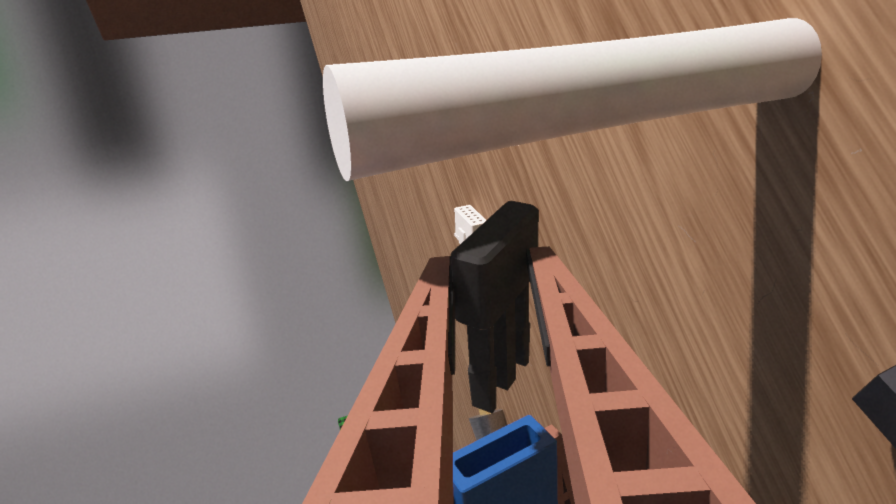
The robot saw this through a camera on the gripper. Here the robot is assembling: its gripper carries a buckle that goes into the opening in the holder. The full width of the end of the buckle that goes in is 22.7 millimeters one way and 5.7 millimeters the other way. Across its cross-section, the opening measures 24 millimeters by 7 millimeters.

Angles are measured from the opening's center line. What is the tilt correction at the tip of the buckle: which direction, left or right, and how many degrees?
Right, 2°

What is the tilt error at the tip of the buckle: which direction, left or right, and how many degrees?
Left, 2°

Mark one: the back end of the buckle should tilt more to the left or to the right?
left

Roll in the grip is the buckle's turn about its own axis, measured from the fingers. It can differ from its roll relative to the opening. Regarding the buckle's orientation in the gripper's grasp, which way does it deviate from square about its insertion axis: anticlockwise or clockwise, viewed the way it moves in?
Clockwise

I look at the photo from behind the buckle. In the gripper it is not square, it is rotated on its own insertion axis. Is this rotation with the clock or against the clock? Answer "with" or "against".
with

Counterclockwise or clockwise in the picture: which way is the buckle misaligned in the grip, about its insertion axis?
clockwise

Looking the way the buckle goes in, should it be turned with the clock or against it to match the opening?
With it

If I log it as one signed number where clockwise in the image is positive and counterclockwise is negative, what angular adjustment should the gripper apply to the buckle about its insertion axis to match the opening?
29°

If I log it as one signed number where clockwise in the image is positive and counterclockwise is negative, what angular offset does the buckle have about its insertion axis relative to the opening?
-29°

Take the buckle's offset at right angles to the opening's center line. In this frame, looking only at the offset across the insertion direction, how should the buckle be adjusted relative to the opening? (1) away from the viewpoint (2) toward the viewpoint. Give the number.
2

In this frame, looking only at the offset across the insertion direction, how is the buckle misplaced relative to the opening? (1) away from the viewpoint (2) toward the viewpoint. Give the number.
1

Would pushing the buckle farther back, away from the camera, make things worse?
Yes

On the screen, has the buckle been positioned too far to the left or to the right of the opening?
It has been positioned too far to the right.

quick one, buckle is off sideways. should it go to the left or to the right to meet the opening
to the left

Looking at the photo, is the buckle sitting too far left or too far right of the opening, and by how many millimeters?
Too far right, 2.1 mm

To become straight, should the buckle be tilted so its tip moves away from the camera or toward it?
It should be tilted so its tip moves toward the camera.

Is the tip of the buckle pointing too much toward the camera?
No

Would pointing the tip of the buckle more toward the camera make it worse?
No
